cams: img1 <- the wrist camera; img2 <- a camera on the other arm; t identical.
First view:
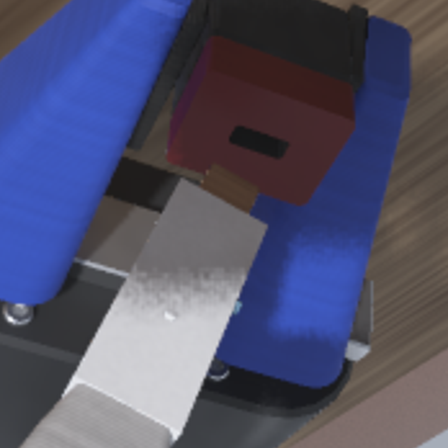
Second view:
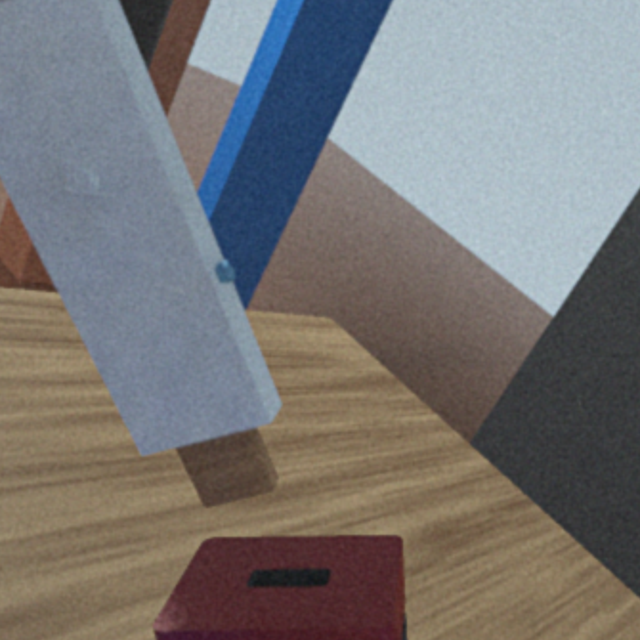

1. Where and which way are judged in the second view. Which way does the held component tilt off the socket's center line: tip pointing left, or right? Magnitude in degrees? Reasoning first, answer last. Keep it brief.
Tip at (242, 494)
30 mm back along its center line: (58, 90)
If it were straight, that would be at (182, 73)
The difference has a component of 128.8 px left
At about 16.95 px/mm, that's 128.8 / 16.95 = 7.6 mm
Its tail end leans asin(7.6 / 30) = 15° that way, so its tip points right
=> Right, 15 degrees

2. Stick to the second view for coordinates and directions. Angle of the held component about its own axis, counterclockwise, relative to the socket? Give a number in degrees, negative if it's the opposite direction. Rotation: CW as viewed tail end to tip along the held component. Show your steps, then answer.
Across its tip, its midline runs from (207, 502) to (277, 485)
Matched to the socket, that would run from (207, 503) to (277, 485)
So it's rolled about 1° clockwise
=> -1
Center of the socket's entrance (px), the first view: (259, 142)
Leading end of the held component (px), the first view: (233, 181)
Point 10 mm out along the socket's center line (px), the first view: (257, 200)
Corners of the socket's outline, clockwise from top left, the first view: (236, 123), (291, 142), (280, 160), (226, 142)
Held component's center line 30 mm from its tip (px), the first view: (139, 375)
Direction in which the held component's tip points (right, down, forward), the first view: [0.29, -0.65, 0.70]
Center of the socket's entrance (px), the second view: (289, 577)
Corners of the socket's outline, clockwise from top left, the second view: (252, 569), (332, 568), (327, 586), (244, 587)
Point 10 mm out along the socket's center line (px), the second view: (276, 470)
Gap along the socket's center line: 8.0 mm
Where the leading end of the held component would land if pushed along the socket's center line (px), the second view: (254, 578)
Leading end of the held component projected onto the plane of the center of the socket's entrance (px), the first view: (235, 135)
